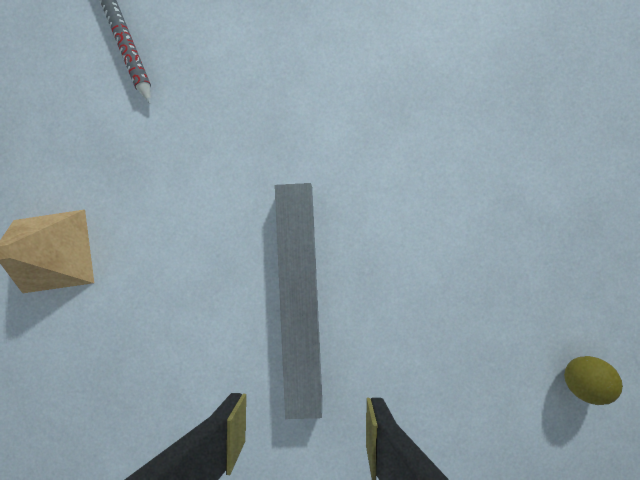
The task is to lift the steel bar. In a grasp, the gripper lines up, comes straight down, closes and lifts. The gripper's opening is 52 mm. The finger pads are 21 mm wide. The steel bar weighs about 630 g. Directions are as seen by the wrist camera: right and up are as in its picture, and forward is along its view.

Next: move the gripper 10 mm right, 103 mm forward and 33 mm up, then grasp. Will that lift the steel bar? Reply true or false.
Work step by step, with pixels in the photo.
Open fingertips: (289, 299) and (360, 301)
Their height above the table: 5 mm
Way in: a finger hits the steel bar at (284, 317).
Answer: false
